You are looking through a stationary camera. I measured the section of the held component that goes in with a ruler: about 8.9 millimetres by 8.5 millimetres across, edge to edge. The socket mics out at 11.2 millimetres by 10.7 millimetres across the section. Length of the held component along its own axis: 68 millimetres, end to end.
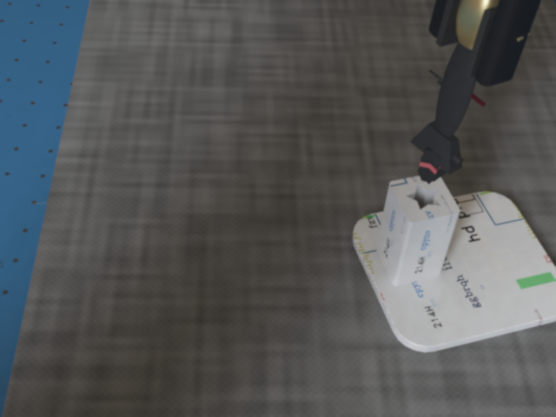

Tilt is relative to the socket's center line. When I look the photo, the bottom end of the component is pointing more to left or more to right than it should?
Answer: left
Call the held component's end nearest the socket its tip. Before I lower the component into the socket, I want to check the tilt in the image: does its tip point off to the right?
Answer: No
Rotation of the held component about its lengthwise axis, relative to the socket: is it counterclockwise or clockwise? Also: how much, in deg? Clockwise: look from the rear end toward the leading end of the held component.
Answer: 21° counterclockwise
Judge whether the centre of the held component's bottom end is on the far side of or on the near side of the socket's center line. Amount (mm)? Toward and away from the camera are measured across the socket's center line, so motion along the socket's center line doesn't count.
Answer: 3 mm to the near side
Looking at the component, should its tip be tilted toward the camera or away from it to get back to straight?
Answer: away
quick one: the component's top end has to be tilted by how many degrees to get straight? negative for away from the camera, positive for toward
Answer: +2°
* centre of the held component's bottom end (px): (427, 179)
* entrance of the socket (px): (424, 196)
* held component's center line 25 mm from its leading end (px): (447, 118)
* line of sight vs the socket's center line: 44°
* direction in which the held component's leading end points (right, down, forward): [-0.09, 0.68, 0.73]
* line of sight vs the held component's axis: 47°
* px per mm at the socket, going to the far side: 2.2
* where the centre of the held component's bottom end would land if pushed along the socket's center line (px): (421, 202)
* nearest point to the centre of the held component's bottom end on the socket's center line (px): (430, 174)
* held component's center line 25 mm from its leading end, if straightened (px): (443, 119)
